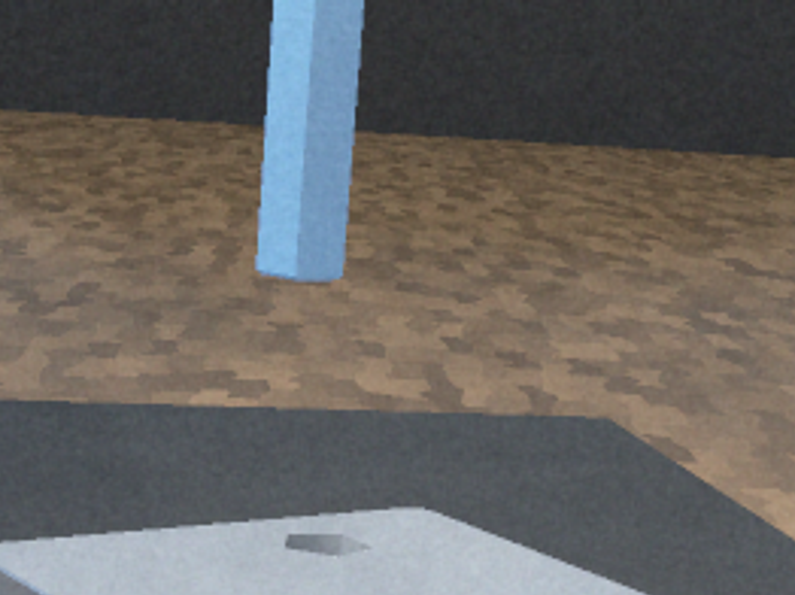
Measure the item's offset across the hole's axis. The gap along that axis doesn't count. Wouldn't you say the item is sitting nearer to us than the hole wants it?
No

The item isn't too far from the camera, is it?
Yes, it is.

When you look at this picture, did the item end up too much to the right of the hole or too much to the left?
left
